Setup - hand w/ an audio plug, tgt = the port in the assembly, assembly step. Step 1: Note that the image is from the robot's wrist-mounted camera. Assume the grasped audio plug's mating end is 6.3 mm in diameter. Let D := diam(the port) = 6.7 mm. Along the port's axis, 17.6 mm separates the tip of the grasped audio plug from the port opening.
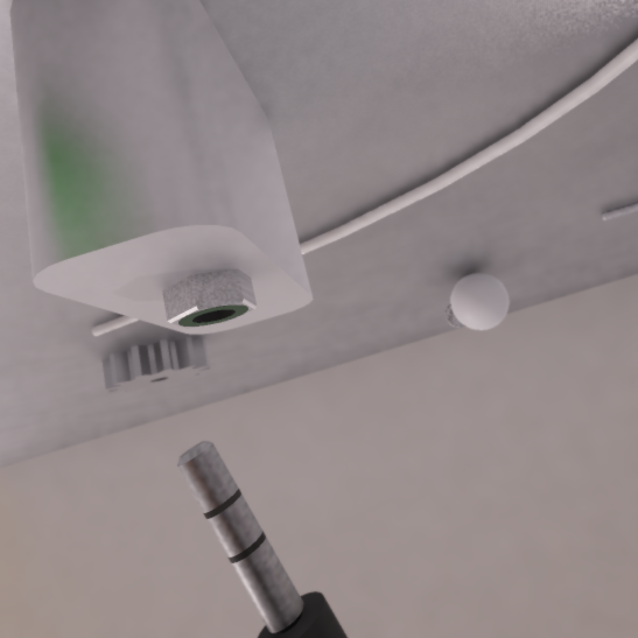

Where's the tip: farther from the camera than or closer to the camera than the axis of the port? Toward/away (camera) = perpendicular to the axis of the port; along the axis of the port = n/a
farther
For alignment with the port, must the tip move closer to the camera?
yes
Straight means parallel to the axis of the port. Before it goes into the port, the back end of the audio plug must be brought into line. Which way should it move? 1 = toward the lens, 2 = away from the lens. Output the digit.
1
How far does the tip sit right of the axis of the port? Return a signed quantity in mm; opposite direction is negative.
-7
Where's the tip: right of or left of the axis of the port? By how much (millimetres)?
left, 7 mm
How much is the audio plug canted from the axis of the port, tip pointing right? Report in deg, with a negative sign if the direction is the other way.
-19
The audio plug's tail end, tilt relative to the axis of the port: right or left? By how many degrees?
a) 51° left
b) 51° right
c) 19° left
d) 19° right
d
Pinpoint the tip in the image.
[192, 448]
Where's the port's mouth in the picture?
[213, 315]
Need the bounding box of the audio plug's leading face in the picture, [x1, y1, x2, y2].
[179, 440, 204, 457]
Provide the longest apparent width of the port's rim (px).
44 px
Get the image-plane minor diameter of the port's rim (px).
10 px
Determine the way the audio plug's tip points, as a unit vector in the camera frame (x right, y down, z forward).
[-0.52, -0.85, 0.10]
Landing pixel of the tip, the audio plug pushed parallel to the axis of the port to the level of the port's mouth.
[174, 340]
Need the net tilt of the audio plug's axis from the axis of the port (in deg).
21°
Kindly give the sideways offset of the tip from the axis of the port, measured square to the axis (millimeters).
13 mm
